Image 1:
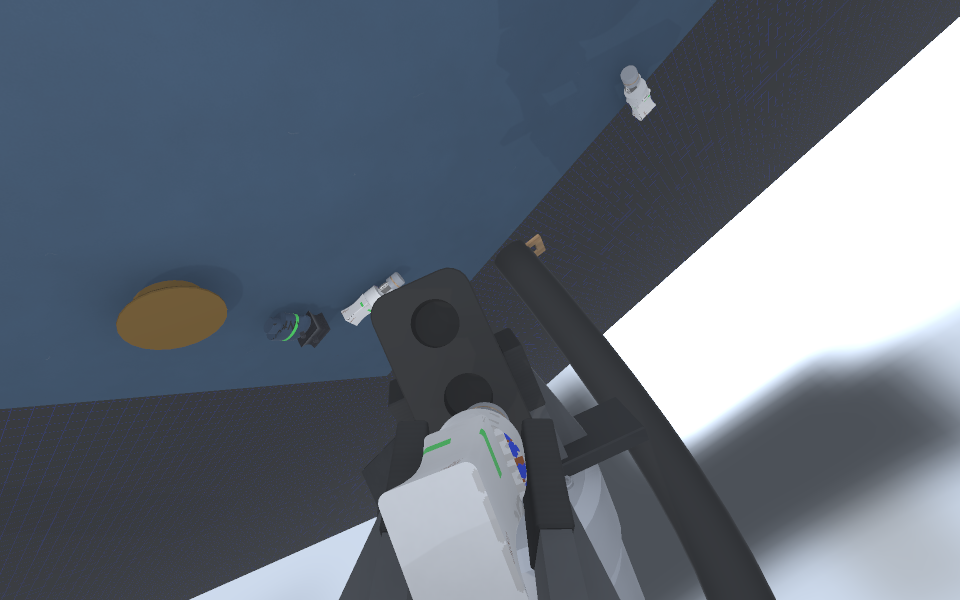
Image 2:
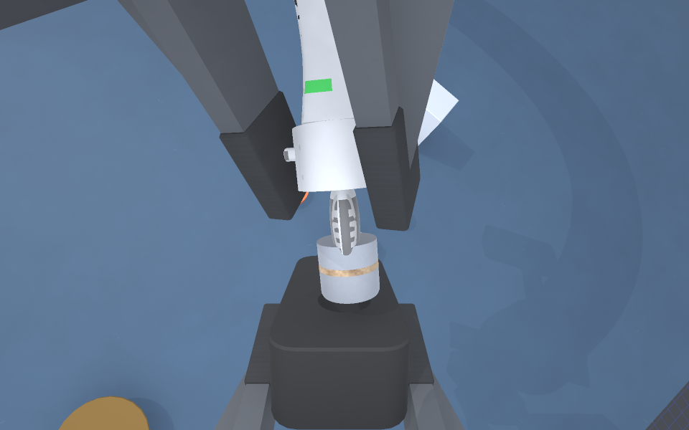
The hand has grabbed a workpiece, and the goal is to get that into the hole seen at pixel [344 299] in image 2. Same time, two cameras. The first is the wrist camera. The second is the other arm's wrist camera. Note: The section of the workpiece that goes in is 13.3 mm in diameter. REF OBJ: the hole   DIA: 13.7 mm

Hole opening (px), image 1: x=468, y=397
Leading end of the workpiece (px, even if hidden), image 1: x=485, y=427
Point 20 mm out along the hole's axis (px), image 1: x=467, y=411
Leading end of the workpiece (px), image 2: x=350, y=291
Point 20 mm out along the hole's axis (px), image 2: x=344, y=223
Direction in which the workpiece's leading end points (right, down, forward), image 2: [0.08, 0.98, 0.17]
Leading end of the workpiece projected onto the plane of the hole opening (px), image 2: x=350, y=314
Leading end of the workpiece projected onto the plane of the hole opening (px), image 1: x=484, y=422
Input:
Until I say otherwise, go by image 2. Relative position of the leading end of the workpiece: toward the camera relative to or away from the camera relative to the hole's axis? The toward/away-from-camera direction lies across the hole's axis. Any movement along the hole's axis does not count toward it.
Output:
Toward
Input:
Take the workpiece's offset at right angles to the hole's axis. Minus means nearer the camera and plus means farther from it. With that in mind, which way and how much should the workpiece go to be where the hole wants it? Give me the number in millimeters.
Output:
+8 mm
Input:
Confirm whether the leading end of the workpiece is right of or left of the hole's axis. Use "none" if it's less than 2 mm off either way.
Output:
none
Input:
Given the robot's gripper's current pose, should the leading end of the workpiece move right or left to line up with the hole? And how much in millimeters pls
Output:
Left, 2 mm
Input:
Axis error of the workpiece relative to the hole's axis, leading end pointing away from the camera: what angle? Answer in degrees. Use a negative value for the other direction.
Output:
-1
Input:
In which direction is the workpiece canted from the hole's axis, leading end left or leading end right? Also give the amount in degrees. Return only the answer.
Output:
Right, 5 deg
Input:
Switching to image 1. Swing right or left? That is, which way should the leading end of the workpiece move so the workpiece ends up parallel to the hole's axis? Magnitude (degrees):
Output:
Left, 5 deg
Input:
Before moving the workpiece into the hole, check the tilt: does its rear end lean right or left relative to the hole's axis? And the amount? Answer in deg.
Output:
Left, 5 deg
